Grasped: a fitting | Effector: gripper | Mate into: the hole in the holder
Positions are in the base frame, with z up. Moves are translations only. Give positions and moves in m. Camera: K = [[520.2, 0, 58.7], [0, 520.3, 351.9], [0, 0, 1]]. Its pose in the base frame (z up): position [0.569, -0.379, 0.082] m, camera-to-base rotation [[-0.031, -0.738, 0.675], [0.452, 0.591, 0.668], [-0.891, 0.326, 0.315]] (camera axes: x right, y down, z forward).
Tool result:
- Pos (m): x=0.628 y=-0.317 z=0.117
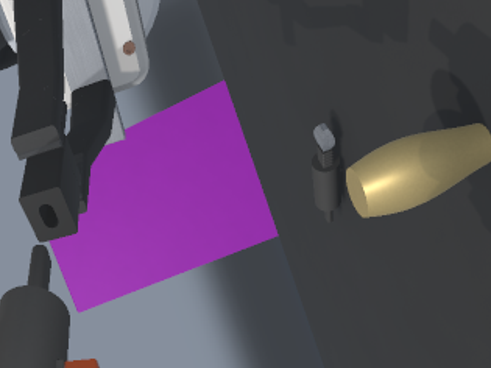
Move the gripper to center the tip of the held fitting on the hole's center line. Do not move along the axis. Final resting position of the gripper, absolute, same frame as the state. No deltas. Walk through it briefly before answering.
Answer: Now at x=0.628 y=-0.317 z=0.117
Move by x=0.000 y=0.003 z=0.001
x: 0.628 + 0.000 = 0.628
y: -0.317 + 0.003 = -0.314
z: 0.117 + 0.001 = 0.118
Final answer: x=0.628 y=-0.314 z=0.118
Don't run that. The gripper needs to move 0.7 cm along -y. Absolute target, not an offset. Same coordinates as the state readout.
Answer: x=0.628 y=-0.324 z=0.117
